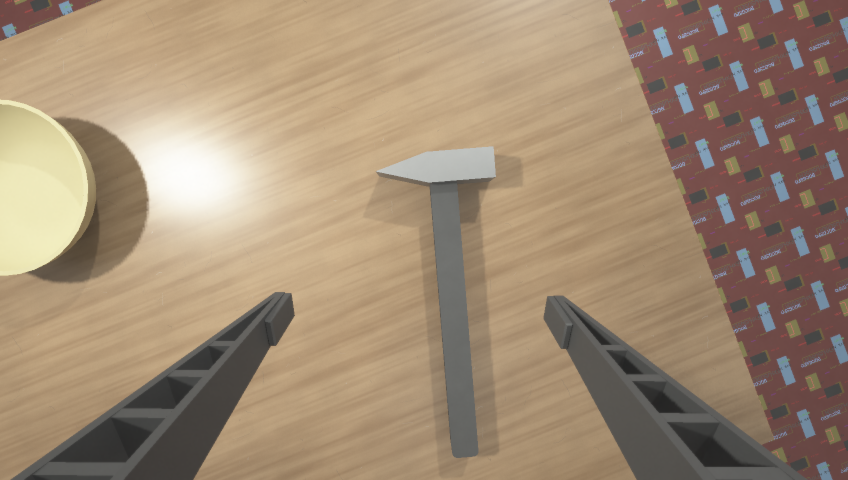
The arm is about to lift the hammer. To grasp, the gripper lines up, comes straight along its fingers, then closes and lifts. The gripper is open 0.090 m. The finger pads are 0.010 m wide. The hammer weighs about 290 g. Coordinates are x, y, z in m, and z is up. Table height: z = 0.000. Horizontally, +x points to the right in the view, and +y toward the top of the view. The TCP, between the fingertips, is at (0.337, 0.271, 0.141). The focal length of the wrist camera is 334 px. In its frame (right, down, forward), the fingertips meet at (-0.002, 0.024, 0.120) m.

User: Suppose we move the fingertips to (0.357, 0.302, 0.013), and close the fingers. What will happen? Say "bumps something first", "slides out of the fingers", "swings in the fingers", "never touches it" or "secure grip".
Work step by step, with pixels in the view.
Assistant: Open fingertips: (386, 225) and (507, 227)
Their height above the table: 0.013 m
Way in: clear.
The fingers overlap it by 0.006 m from their tips.
Width at the pads: 0.020 m
Once gripped, the pads press on it about 5° from head-on.
Weight: about 290 g
Center of mass: (446, 189)
The pads can hold that.
Answer: secure grip
